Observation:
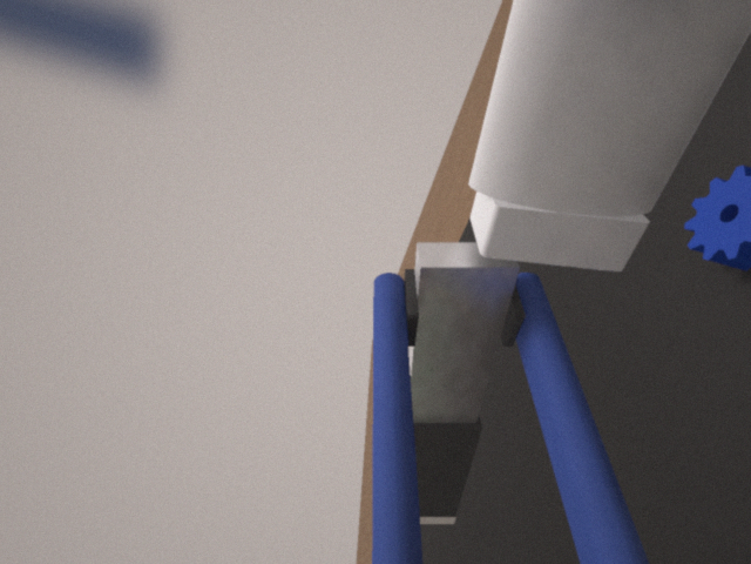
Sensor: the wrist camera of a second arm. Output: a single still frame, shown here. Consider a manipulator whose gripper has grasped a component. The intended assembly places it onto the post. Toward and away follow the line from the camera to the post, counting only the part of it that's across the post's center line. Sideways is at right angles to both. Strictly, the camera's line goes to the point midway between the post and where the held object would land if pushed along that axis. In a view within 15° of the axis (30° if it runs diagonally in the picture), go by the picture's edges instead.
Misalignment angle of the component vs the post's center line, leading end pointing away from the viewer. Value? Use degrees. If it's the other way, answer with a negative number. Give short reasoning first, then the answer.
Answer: If it were straight, the component would be seen about 59° from end-on
It's seen about 63° from end-on
Its back end leans 63 - 59 = 4° away from the viewer, so its leading end points toward the viewer
Answer: -4
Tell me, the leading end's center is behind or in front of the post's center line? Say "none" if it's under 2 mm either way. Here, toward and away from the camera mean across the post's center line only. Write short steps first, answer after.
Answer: Leading end at (540, 242), post at (466, 254)
Gap along the axis ≈ 1.7 mm
Pushed straight on, it lands at (538, 249)
Its miss has a component of 19.7 px away from the viewer
Scale that way ≈ 2.43 px/mm
Offset = 19.7 / 2.43 = 8.1 mm
Answer: Behind
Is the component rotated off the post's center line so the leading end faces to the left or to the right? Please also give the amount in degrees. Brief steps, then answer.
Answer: Leading end at (540, 242)
30 mm back along its center line: (596, 101)
If it were straight, that would be at (583, 101)
The difference has a component of 13.3 px to the right
At about 6.03 px/mm, that's 13.3 / 6.03 = 2.2 mm
Its back end leans asin(2.2 / 30) = 4° that way, so its leading end points to the left
Answer: Left, 4°
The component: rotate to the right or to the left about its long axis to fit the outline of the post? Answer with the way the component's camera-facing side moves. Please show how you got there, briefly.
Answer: Across its leading end, its midline runs from (474, 235) to (606, 249)
Matched to the post, that would run from (475, 237) to (604, 247)
So it's rolled about 3° to the left
Answer: Right
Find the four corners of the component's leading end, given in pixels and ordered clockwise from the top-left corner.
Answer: (469, 216), (591, 229), (624, 273), (480, 257)
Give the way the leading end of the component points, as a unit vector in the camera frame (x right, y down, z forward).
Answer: [-0.09, 0.79, 0.60]
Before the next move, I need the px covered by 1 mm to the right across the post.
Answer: 4.5
